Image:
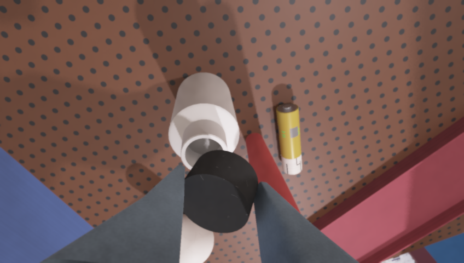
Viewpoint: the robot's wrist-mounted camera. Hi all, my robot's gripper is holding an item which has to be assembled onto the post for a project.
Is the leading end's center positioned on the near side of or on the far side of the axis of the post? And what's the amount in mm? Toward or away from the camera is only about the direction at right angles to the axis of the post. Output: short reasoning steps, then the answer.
Leading end at [225, 178], post at [204, 154]
Gap along the axis ≈ 30.1 mm
Pushed straight on, it lands at [221, 143]
Its miss has a component of 10.7 px to the near side
Scale that way ≈ 1.52 px/mm
Offset = 10.7 / 1.52 = 7.0 mm
Answer: Near side, 7.0 mm
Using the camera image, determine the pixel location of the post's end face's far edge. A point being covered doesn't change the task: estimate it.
[205, 173]
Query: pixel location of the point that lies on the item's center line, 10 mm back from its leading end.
[218, 192]
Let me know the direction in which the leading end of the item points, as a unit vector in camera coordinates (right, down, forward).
[0.28, -0.46, 0.84]
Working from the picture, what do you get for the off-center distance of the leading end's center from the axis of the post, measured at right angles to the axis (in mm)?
12.0 mm
